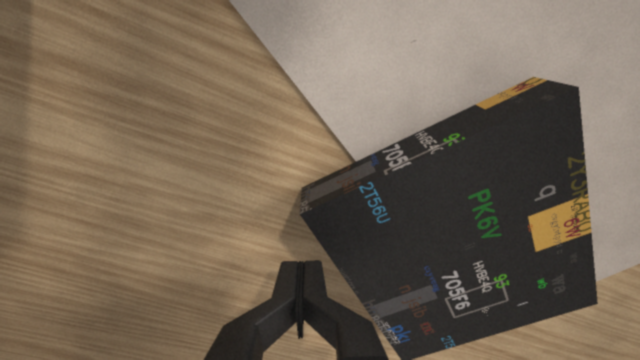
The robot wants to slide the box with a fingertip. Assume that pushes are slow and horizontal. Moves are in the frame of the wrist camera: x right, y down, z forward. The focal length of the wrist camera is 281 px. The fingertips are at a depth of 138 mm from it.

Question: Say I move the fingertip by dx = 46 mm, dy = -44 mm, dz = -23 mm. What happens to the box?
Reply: It slides, and turns clockwise by about 35° (seen from above).
